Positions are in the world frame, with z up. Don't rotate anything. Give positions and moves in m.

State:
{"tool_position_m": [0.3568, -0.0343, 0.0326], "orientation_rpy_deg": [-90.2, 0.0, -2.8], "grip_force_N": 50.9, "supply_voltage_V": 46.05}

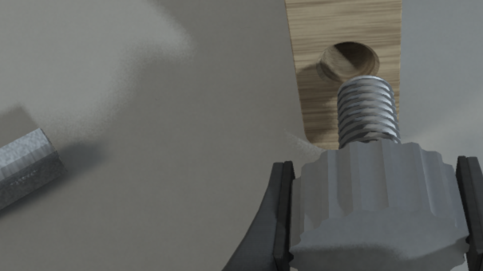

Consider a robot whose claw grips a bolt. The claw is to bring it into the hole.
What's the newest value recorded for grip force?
50.9 N
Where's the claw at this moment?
[0.3568, -0.0343, 0.0326]
